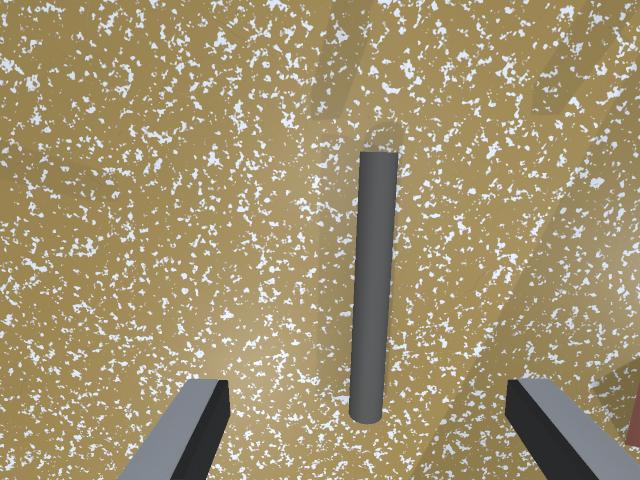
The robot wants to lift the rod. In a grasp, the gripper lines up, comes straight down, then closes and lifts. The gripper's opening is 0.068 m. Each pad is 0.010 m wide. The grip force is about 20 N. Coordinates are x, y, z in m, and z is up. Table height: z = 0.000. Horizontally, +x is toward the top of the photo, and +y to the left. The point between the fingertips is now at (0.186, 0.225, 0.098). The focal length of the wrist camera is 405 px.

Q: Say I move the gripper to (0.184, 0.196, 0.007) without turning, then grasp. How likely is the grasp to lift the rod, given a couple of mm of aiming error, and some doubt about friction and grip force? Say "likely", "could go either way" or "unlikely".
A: likely

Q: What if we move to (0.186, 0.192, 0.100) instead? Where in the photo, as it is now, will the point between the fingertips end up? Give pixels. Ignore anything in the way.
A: (506, 404)

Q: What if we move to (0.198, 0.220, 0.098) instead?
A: (389, 354)

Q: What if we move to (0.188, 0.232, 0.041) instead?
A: (336, 304)
